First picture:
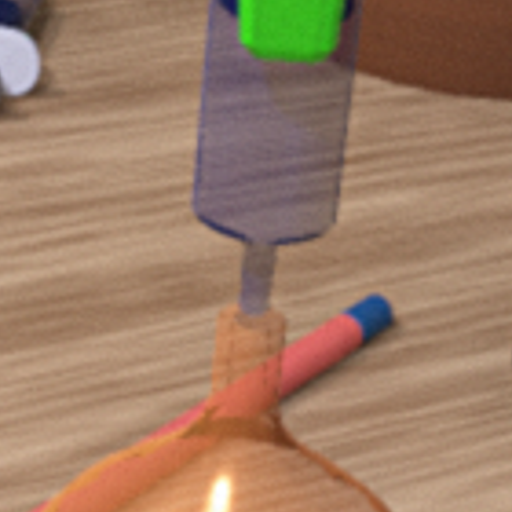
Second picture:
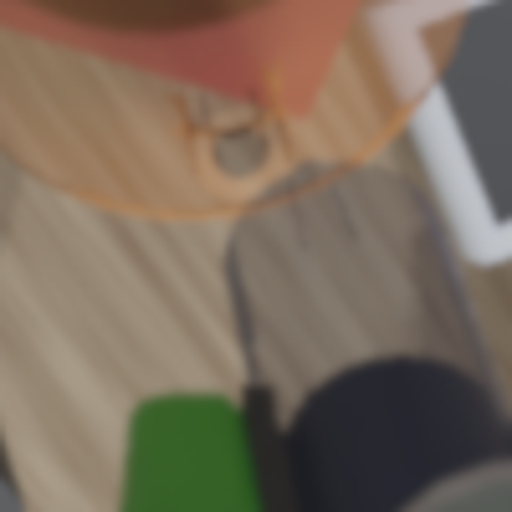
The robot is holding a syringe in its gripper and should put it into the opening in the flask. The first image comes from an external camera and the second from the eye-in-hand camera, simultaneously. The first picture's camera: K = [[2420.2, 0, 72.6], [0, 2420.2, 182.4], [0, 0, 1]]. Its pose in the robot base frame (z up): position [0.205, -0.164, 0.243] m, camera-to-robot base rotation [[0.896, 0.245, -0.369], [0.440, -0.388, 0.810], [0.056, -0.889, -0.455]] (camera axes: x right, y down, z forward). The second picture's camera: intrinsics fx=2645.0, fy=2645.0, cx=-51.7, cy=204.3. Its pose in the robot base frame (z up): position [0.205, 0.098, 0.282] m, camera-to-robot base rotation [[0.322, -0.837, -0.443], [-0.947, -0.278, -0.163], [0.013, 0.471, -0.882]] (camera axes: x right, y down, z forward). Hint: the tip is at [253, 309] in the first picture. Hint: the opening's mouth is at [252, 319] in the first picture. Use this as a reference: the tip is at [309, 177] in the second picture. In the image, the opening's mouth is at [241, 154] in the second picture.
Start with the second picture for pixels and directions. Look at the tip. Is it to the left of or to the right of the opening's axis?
Right

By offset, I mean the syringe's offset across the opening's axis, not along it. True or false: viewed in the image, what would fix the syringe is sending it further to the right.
False

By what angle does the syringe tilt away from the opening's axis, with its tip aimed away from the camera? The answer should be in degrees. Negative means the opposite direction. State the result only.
0
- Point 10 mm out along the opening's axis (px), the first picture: [261, 237]
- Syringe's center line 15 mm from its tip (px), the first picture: [267, 181]
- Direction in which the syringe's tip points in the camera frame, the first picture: [-0.06, 0.89, 0.46]
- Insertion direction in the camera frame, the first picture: [-0.06, 0.89, 0.46]
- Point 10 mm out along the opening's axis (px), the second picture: [257, 220]
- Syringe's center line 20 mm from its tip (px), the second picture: [353, 322]
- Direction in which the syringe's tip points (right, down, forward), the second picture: [-0.02, -0.47, 0.88]
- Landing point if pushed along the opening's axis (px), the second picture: [302, 153]
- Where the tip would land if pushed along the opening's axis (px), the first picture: [250, 340]
